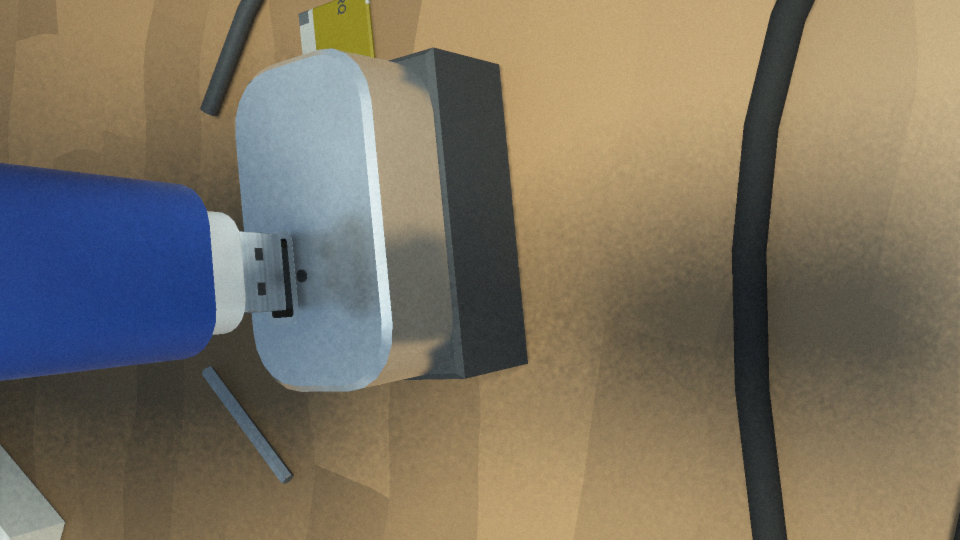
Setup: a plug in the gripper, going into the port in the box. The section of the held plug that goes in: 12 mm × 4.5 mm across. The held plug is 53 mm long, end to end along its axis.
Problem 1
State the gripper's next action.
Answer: Tilt the plug's back end 2° down in the image and 9° farther from the camera, pivoting on its tip. Move the plug 0.9 mm down in the image and 0.8 mm farther from the camera. Then guide it straight in.
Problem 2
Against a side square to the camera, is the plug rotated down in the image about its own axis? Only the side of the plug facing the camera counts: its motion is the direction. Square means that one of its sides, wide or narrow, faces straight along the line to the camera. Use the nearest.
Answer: no
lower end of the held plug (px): [272, 273]
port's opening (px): [279, 278]
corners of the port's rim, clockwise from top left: [265, 241], [286, 237], [294, 316], [272, 318]
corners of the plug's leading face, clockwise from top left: [258, 236], [281, 233], [287, 309], [264, 312]
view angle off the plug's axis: 39°
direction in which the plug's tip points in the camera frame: [0.44, 0.00, 0.90]
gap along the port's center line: 2.1 mm
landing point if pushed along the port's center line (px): [282, 272]
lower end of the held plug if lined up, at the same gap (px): [269, 279]
